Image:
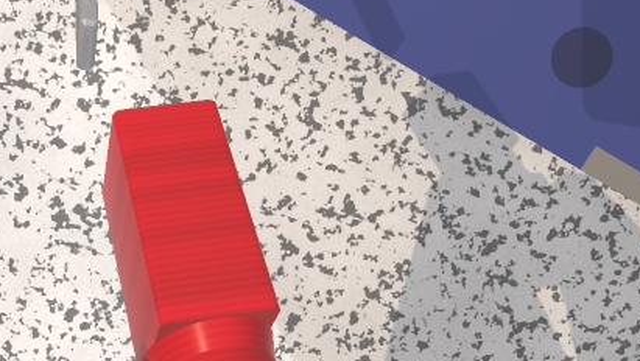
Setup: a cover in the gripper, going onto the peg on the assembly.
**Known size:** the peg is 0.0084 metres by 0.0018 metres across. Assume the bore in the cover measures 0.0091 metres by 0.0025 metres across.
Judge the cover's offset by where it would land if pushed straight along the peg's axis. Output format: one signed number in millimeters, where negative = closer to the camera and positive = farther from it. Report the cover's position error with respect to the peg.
3.3
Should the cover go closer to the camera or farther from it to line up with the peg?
Closer
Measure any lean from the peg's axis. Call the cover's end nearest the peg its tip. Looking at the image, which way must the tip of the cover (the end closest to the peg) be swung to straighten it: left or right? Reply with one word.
right
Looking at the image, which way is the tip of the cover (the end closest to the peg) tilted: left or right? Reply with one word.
left
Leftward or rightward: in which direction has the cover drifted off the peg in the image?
Rightward
